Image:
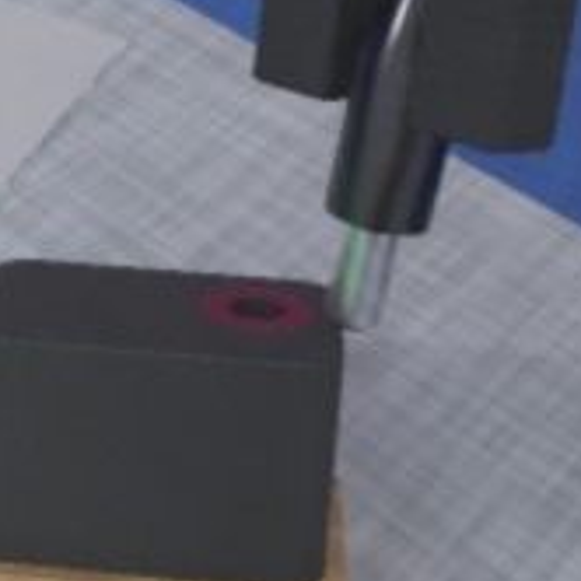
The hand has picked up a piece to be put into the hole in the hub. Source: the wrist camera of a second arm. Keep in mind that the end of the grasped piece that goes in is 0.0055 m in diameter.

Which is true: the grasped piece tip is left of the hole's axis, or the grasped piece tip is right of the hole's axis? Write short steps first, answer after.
Tip at (350, 323), hole at (256, 309)
Gap along the axis ≈ 0.4 mm
Pushed straight in, it lands at (350, 327)
Its miss has a component of 94.8 px right
Scale that way ≈ 10.54 px/mm
Offset = 94.8 / 10.54 = 9.0 mm
Answer: right
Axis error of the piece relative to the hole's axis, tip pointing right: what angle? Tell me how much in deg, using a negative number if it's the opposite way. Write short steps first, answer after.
Tip at (350, 323)
30 mm back along its center line: (422, 17)
If it were straight, that would be at (378, 10)
The difference has a component of 44.4 px right
At about 11.38 px/mm, that's 44.4 / 11.38 = 3.9 mm
Its rear end leans asin(3.9 / 30) = 7° that way, so its tip points left
Answer: -7
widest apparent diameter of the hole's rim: 62 px
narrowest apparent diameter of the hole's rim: 22 px
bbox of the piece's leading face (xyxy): [331, 314, 370, 332]
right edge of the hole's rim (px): (288, 311)
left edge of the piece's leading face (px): (330, 319)
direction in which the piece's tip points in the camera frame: [-0.17, 0.94, 0.29]
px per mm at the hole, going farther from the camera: 3.7
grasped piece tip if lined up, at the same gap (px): (257, 305)
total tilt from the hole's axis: 8°
